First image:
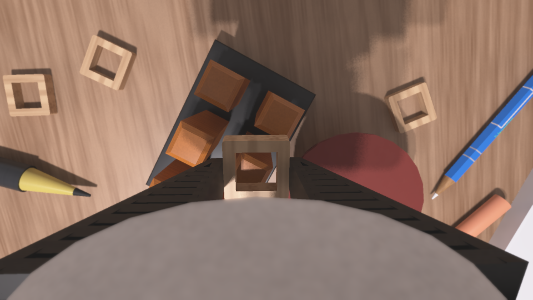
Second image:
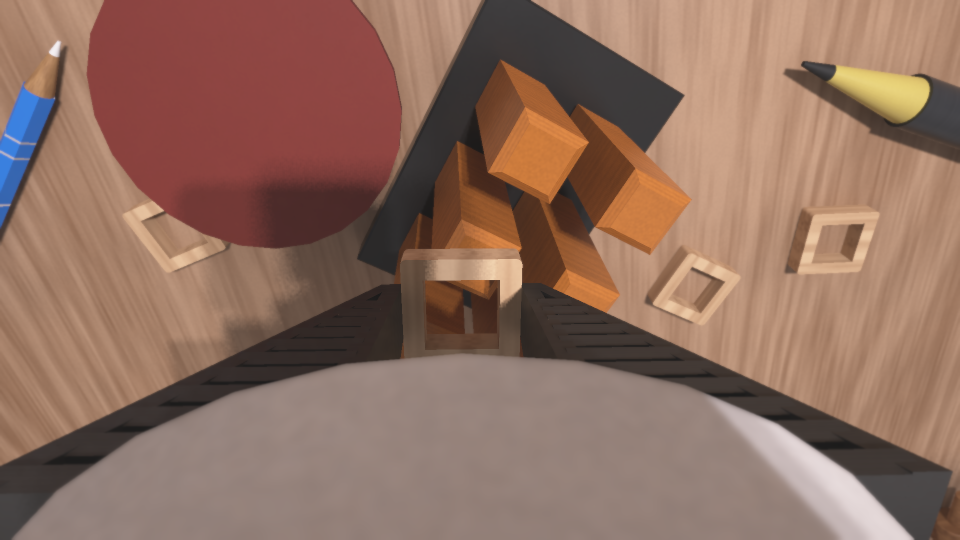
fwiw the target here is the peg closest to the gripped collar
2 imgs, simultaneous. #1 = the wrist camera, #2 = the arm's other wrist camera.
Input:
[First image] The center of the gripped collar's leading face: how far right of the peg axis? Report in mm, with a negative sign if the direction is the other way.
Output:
3.3
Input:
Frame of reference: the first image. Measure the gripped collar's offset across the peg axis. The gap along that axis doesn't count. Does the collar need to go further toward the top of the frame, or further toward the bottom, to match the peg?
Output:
Further toward the bottom
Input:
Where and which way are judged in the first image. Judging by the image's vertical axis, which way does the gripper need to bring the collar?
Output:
Down
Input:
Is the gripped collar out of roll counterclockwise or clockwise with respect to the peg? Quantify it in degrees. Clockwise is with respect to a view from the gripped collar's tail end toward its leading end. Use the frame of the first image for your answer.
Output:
counterclockwise, 28 degrees
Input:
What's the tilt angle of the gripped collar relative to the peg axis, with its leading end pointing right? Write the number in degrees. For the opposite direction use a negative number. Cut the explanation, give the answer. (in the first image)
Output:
-1
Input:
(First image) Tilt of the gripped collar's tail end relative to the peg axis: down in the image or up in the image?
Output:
down
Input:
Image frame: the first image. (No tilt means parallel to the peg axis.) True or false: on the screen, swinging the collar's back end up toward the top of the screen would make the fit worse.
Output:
False
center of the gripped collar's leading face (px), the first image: (256, 164)
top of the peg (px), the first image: (248, 176)
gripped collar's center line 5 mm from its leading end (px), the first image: (256, 169)
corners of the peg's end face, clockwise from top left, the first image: (242, 158), (266, 171), (254, 194), (230, 182)
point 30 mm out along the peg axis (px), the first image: (244, 203)
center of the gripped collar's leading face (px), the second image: (461, 301)
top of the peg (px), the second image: (476, 265)
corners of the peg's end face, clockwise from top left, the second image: (465, 234), (510, 255), (485, 294), (442, 275)
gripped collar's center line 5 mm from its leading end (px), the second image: (461, 311)
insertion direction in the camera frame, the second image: [-0.05, -0.48, 0.88]
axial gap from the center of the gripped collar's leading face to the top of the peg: 4.8 mm
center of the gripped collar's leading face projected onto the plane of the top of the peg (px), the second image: (461, 290)
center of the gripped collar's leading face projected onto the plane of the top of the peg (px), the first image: (256, 161)
